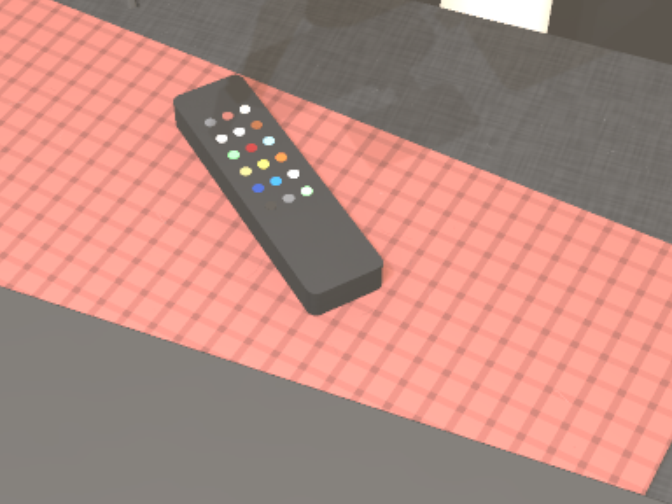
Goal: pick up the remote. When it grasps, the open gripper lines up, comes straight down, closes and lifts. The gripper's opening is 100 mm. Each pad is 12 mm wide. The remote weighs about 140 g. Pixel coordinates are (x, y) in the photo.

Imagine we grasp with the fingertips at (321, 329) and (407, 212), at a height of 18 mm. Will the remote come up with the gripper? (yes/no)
no
